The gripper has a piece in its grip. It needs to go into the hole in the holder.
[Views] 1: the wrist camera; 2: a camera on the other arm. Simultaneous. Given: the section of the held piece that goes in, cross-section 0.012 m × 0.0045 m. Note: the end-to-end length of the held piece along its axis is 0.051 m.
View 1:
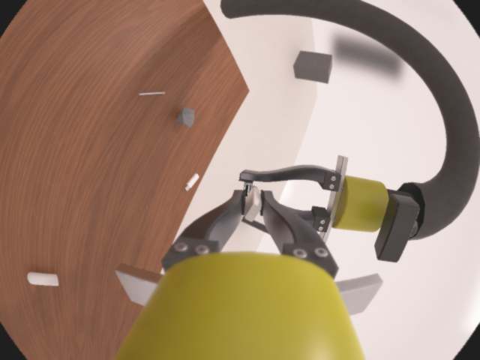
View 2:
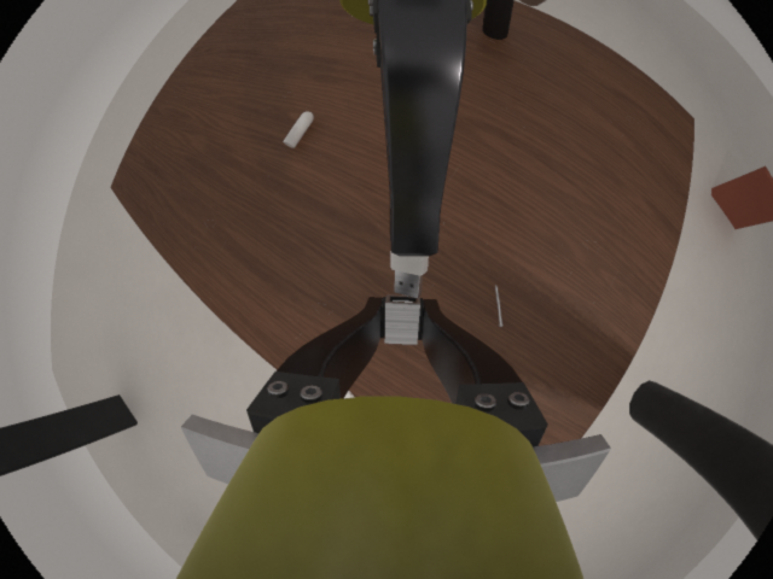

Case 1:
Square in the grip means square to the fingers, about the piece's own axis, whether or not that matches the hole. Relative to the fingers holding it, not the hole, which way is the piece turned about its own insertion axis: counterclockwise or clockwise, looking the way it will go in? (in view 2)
Clockwise
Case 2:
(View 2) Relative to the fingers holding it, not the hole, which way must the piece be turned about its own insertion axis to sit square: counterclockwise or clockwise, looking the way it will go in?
Counterclockwise
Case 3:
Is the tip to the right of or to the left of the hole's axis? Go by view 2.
right
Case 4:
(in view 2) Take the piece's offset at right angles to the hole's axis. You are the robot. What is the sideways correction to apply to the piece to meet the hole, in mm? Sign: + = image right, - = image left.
-2.3 mm
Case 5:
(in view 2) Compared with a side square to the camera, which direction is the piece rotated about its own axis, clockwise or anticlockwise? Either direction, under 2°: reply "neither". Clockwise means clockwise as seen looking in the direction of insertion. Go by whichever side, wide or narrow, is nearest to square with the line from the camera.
clockwise
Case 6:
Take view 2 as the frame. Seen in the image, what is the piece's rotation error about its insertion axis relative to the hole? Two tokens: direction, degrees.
clockwise 24
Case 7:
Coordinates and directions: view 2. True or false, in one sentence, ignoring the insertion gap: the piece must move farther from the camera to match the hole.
True, it must move farther from the camera.
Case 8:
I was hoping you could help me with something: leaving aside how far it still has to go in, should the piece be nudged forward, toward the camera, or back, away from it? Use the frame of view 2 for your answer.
back
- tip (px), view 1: x=252, y=191
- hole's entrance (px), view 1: x=247, y=190
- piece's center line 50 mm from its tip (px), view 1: x=252, y=212
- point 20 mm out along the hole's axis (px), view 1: x=246, y=197
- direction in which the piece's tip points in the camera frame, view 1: [0.06, -0.25, 0.97]
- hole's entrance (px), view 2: x=402, y=299
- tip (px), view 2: x=407, y=293
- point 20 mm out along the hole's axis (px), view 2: x=404, y=260
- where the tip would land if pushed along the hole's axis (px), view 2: x=407, y=304
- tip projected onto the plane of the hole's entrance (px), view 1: x=252, y=189
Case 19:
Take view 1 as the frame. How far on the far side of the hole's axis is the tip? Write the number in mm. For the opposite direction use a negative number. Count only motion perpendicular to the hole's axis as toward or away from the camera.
-2.1
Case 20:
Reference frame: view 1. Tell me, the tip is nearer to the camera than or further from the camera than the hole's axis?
nearer
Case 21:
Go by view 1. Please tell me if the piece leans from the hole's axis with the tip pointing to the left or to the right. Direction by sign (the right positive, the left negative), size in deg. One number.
-1
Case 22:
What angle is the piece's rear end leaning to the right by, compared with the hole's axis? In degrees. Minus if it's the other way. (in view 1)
1
